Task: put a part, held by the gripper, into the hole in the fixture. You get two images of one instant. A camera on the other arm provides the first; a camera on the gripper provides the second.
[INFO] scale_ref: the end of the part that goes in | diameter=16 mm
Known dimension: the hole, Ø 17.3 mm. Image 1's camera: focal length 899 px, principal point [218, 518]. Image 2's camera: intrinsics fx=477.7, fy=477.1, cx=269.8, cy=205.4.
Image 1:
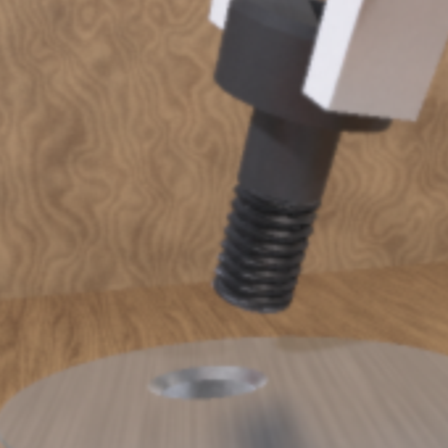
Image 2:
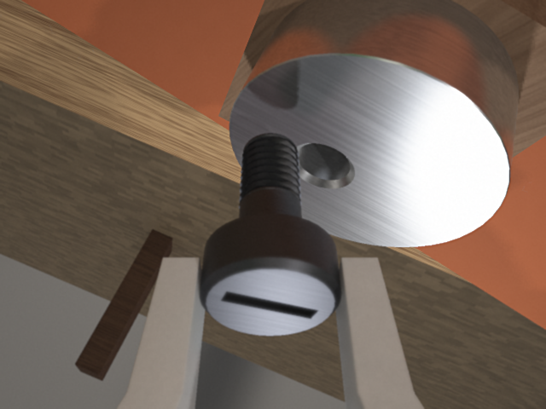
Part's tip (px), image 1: [251, 294]
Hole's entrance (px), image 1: [207, 381]
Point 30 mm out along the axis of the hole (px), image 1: [196, 203]
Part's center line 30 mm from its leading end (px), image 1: [293, 133]
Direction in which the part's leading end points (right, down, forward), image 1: [-0.22, 0.76, 0.62]
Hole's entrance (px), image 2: [321, 167]
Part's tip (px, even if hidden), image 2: [270, 153]
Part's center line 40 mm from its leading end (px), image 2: [270, 272]
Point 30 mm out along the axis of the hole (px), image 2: [291, 246]
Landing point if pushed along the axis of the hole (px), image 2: [283, 124]
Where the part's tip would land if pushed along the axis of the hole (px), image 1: [254, 355]
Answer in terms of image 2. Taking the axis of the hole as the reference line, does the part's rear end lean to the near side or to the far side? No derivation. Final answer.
Near side
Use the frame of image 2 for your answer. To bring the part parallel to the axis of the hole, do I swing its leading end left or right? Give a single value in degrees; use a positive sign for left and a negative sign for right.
-17
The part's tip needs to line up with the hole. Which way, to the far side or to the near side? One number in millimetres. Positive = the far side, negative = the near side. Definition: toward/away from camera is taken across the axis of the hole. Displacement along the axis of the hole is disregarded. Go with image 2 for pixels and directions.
+12
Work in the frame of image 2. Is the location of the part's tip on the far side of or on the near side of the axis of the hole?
Near side
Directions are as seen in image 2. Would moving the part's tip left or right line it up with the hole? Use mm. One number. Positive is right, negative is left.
+16
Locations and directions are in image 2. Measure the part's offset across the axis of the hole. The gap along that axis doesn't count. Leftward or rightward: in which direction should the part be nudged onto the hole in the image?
Rightward
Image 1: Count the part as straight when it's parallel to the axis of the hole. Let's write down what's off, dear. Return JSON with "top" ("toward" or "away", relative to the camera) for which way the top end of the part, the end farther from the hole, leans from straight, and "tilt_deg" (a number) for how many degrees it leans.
{"top": "toward", "tilt_deg": 15}
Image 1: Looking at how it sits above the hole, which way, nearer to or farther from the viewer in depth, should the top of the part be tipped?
Away from the viewer
